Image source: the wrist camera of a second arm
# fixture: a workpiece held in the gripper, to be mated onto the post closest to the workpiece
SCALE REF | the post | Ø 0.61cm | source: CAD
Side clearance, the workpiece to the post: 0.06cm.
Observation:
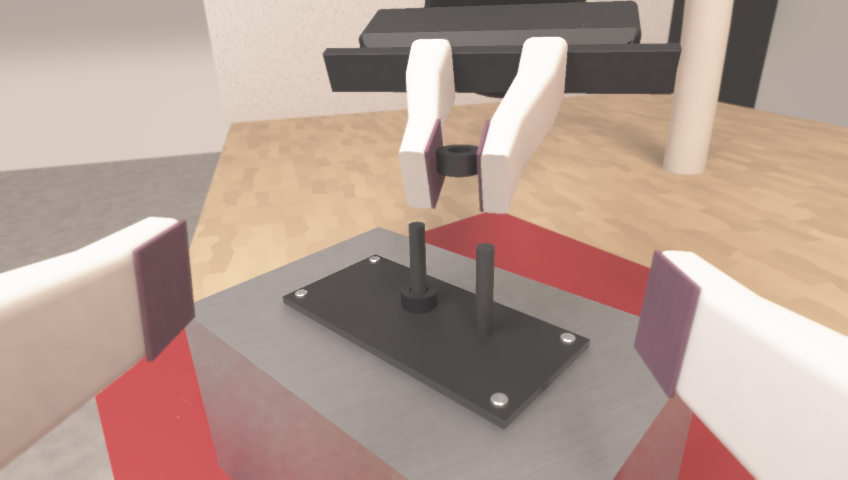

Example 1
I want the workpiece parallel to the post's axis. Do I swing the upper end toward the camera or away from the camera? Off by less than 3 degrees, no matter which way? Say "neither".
neither
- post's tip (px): [485, 246]
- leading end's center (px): [459, 170]
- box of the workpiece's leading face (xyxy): [436, 164, 482, 177]
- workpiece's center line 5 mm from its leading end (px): [459, 155]
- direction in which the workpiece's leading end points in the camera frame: [0.03, 0.92, 0.40]
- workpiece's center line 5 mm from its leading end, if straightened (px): [459, 155]
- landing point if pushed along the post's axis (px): [459, 246]
